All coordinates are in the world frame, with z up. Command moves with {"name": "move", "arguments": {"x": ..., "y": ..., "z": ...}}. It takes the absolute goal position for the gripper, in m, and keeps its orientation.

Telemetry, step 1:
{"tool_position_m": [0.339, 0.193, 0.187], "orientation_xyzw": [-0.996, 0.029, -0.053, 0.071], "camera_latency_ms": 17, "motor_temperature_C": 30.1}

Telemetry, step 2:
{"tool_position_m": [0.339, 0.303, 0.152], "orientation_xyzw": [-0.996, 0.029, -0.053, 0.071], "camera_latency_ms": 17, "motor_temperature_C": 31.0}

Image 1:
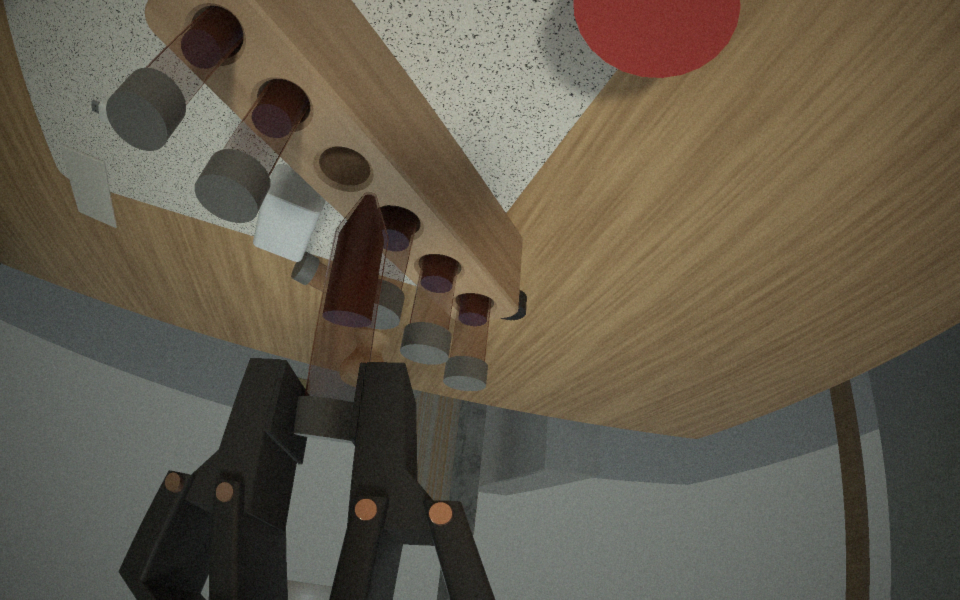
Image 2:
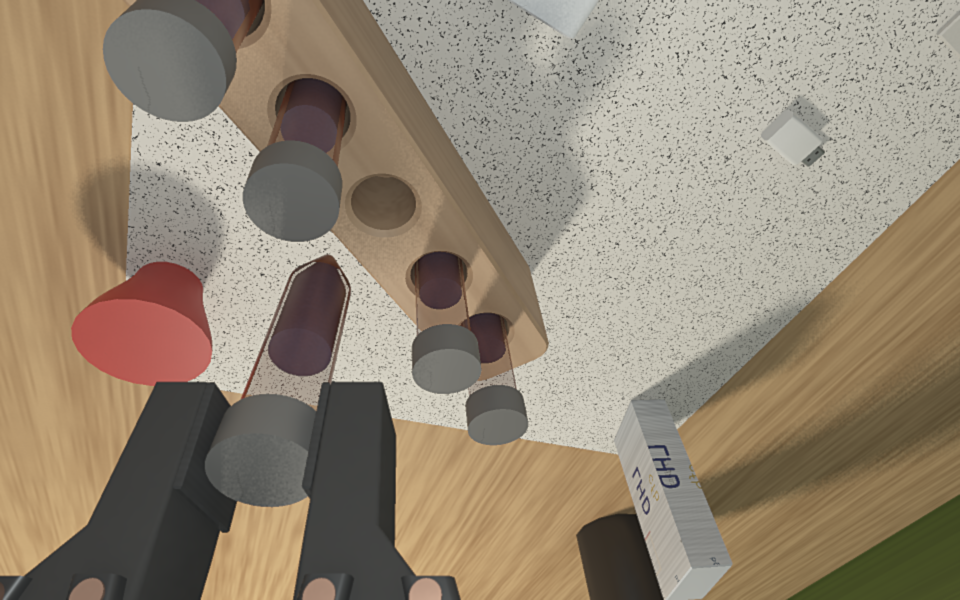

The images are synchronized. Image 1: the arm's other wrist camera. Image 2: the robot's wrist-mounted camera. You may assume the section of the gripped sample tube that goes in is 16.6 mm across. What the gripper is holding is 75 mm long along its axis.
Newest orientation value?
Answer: [-0.996, 0.029, -0.053, 0.071]
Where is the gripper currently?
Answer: [0.339, 0.303, 0.152]
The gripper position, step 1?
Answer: [0.339, 0.193, 0.187]
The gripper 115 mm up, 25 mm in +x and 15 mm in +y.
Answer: {"name": "move", "arguments": {"x": 0.364, "y": 0.318, "z": 0.267}}
